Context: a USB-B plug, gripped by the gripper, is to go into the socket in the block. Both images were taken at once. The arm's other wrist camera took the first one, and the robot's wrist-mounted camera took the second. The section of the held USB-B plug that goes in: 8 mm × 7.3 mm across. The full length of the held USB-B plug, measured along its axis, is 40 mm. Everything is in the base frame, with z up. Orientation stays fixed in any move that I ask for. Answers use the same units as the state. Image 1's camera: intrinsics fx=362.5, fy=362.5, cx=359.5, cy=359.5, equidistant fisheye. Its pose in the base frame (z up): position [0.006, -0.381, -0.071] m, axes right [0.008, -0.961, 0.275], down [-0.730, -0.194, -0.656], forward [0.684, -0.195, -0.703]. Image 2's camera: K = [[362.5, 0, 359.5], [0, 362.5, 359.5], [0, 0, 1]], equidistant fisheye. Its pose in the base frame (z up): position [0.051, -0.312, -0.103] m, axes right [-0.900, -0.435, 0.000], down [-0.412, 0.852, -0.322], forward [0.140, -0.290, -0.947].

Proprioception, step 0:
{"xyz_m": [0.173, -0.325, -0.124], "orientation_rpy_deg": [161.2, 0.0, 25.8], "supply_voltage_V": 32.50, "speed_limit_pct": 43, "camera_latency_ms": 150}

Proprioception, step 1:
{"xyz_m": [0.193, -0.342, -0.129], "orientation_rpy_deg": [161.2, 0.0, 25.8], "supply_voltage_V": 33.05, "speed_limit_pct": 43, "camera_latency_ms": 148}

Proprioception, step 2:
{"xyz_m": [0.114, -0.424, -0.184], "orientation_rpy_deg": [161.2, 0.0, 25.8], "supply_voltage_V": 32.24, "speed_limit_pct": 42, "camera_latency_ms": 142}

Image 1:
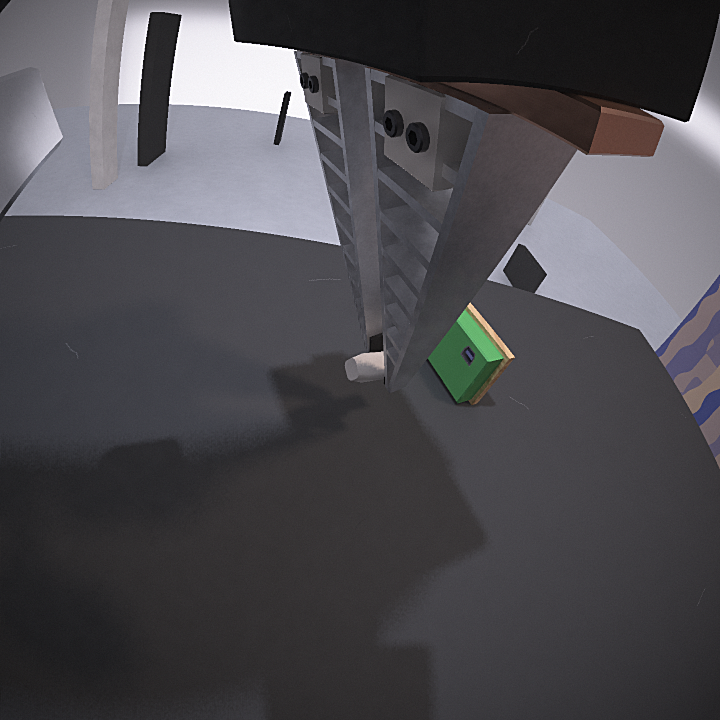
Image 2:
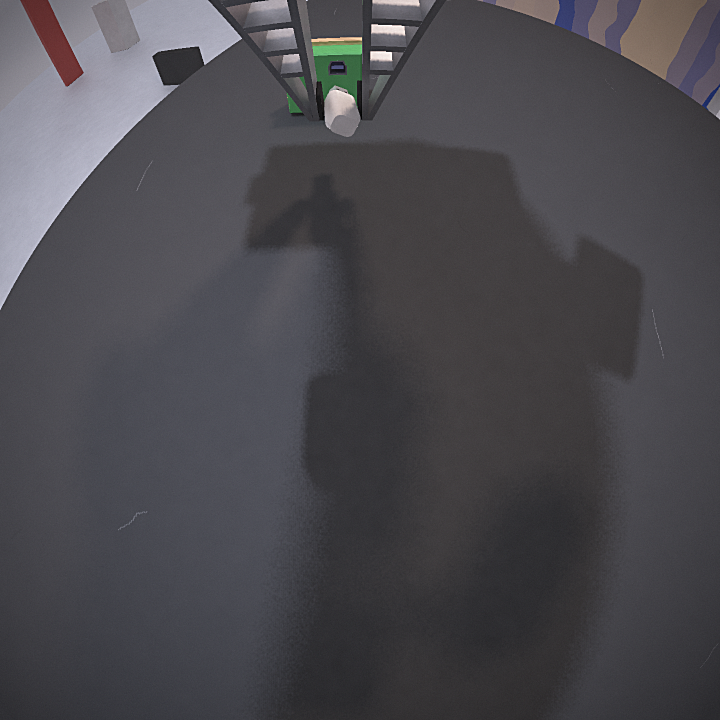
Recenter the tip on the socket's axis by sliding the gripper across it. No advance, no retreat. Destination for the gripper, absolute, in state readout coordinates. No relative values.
[0.116, -0.423, -0.191]
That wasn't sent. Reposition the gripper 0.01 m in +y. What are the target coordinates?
[0.114, -0.414, -0.184]
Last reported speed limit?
42%
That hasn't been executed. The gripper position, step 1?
[0.193, -0.342, -0.129]
